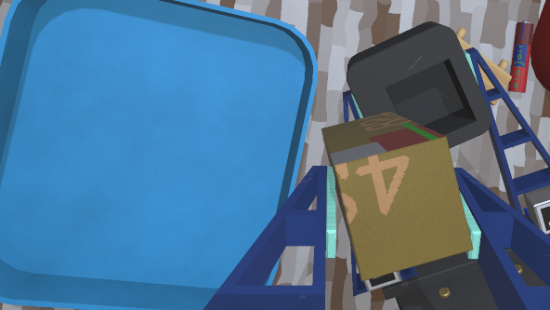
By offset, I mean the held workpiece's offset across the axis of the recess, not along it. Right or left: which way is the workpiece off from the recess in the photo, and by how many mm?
Left, 29.1 mm

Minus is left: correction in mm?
29.1 mm

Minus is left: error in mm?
-29.1 mm

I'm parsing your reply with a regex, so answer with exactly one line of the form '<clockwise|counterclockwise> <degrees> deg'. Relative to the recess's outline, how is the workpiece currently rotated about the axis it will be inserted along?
clockwise 12 deg

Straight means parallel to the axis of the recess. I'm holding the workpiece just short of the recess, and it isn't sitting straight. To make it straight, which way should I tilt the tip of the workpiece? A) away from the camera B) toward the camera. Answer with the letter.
B

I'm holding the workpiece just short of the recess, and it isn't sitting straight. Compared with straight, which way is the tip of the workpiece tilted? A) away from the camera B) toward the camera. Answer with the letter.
A

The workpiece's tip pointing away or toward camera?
away

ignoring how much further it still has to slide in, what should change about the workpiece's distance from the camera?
make it closer

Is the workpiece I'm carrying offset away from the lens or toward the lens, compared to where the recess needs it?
It's offset away from the lens.

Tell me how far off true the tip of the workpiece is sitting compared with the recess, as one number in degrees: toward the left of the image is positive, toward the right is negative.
9°

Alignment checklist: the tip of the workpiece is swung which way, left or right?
left

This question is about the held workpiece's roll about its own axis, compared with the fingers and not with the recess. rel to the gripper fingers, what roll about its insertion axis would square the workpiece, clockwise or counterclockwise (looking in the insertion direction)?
clockwise

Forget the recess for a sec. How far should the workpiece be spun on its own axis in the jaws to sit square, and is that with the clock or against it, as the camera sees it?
15 degrees with the clock

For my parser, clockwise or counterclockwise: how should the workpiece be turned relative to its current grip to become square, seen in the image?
clockwise
